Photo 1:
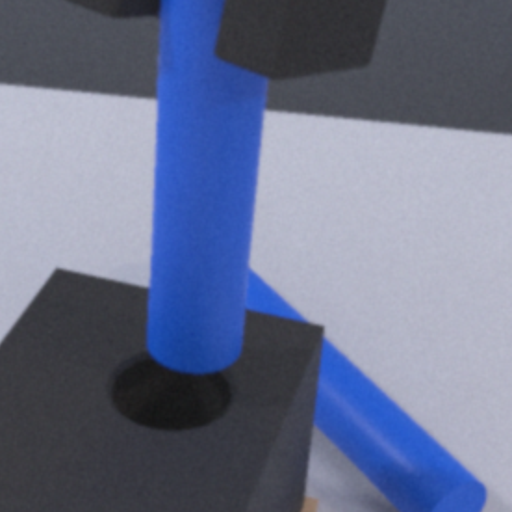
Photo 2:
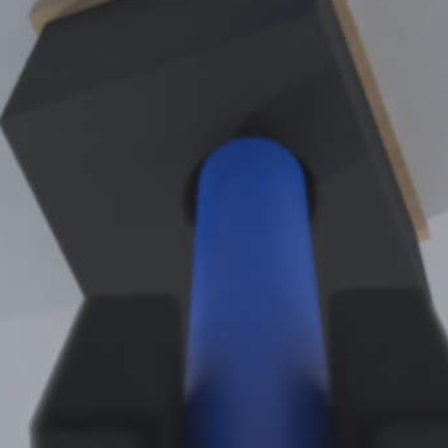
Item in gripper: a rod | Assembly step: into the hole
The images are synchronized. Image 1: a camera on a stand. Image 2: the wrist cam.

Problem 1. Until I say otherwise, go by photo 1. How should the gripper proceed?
Shift the rod 3.2 mm left and 4.4 mm towards the camera. Then push it straight in.
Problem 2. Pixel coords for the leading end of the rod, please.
[194, 344]
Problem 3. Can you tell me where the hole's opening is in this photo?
[171, 388]
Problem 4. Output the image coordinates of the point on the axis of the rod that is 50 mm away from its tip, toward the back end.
[216, 29]
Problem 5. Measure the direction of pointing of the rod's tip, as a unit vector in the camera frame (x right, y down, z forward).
[-0.08, 0.76, 0.65]
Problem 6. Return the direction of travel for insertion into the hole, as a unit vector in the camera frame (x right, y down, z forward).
[-0.05, 0.75, 0.66]
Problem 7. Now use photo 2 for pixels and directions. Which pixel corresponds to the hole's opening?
[252, 202]
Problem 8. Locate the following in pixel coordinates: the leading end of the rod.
[251, 185]
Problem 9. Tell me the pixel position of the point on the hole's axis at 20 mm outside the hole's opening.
[252, 277]
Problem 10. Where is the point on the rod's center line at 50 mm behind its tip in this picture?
[257, 412]
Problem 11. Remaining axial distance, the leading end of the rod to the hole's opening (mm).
5.3 mm
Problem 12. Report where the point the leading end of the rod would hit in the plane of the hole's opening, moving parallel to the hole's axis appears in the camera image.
[251, 168]
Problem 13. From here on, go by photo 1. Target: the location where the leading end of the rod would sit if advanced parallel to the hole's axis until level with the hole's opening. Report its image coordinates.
[193, 371]
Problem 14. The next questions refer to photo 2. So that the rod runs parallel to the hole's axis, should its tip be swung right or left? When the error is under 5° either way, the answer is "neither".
neither
